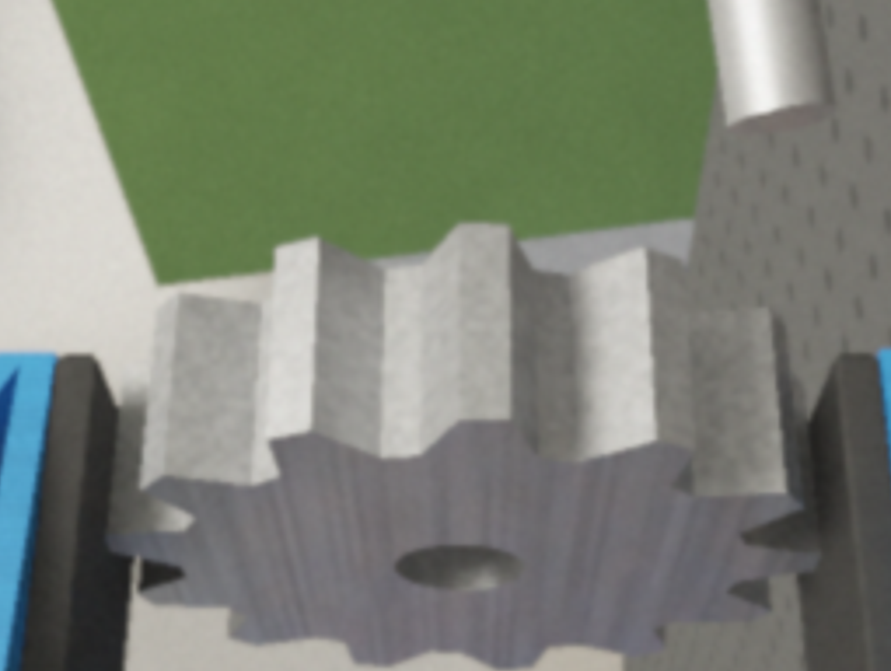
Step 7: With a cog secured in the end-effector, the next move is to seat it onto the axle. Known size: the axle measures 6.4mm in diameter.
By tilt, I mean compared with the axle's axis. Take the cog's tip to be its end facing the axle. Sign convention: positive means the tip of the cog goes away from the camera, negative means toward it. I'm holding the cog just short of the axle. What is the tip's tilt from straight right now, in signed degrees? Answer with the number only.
21
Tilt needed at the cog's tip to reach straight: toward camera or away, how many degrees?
Toward, 21°
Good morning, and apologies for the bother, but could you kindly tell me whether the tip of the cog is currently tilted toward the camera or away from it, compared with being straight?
Away
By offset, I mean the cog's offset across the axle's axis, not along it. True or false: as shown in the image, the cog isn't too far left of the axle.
False
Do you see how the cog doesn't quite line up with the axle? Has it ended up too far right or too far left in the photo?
It's ended up too far left.
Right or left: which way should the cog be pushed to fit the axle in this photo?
It should be pushed to the right.
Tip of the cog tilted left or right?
Right
